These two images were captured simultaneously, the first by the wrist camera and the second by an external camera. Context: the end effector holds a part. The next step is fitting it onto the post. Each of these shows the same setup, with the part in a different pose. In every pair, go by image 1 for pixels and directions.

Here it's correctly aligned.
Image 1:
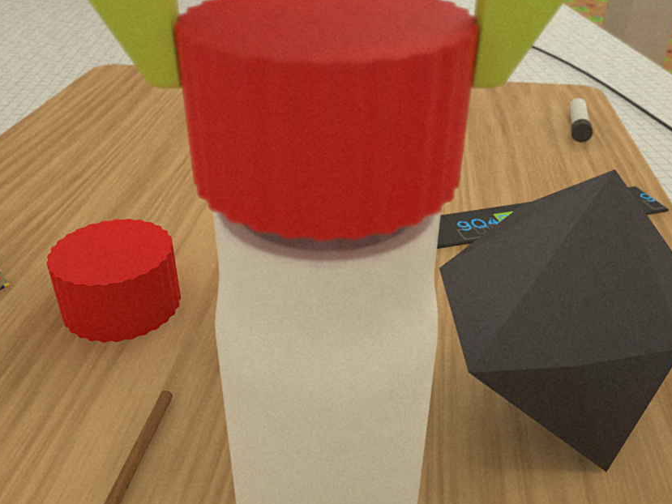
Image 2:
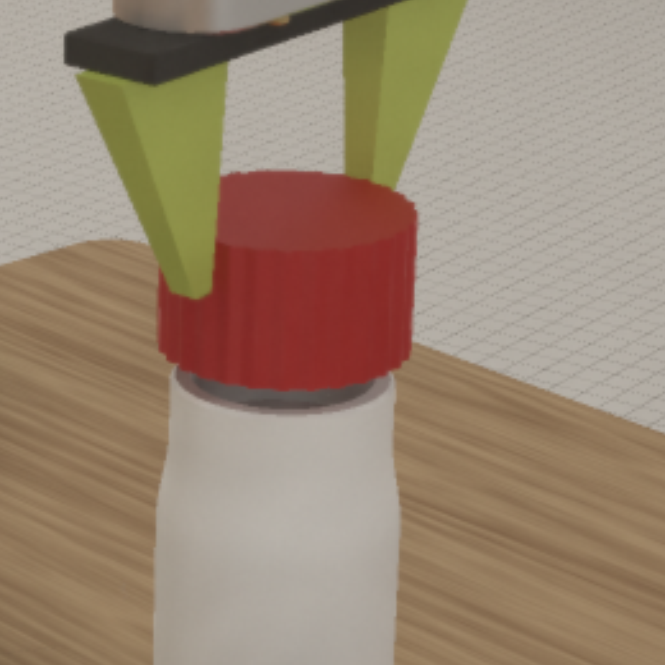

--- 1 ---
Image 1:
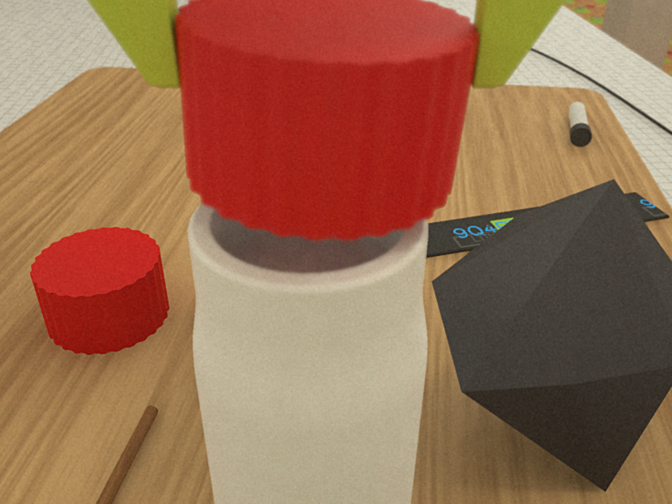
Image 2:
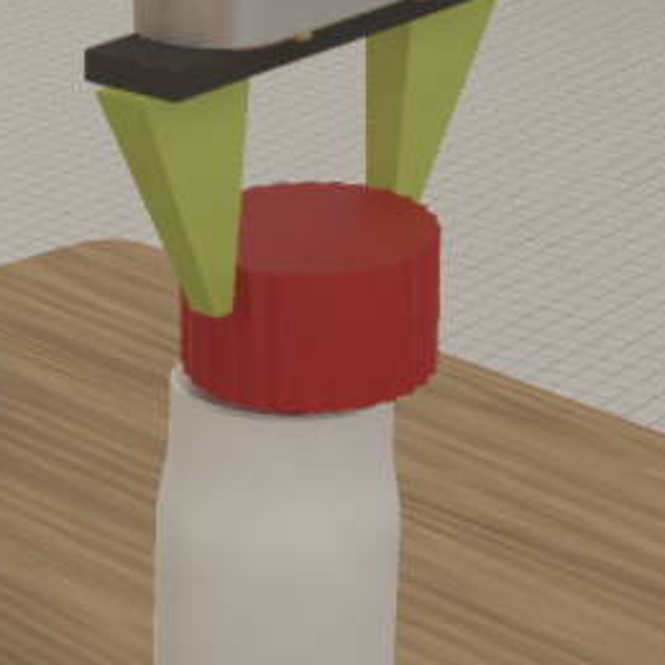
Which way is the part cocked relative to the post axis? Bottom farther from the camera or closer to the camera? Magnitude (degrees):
0 deg
